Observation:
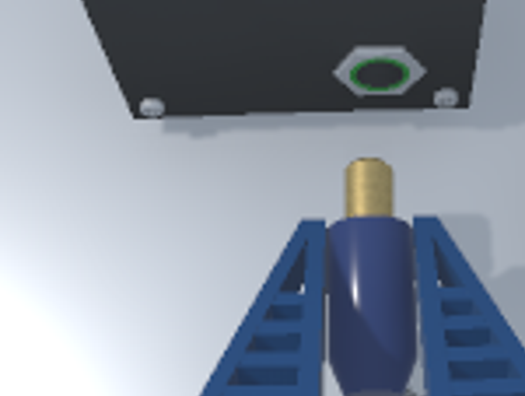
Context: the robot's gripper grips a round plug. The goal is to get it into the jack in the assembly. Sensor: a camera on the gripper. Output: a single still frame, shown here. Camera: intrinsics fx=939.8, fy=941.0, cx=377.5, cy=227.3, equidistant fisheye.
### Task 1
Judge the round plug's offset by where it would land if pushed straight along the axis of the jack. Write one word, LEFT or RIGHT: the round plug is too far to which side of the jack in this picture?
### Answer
LEFT
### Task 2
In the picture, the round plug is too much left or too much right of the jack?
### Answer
Too much left
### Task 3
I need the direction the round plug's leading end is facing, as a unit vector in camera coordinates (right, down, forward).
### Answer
[-0.02, -0.92, 0.39]
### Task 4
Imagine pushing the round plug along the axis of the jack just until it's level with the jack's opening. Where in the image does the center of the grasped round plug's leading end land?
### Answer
(365, 75)
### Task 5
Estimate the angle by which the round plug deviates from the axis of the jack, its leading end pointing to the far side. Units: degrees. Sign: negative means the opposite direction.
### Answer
-0.9
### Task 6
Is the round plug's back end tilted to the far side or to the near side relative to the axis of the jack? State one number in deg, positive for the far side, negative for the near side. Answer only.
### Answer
+0.9
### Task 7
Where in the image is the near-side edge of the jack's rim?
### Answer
(379, 61)
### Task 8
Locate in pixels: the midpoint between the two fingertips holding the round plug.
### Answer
(369, 232)
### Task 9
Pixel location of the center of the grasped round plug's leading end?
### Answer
(368, 164)
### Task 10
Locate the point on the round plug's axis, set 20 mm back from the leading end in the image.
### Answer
(370, 262)
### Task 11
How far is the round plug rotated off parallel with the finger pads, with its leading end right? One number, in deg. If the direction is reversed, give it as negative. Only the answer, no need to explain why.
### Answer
+0.2
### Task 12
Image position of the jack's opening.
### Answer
(379, 74)
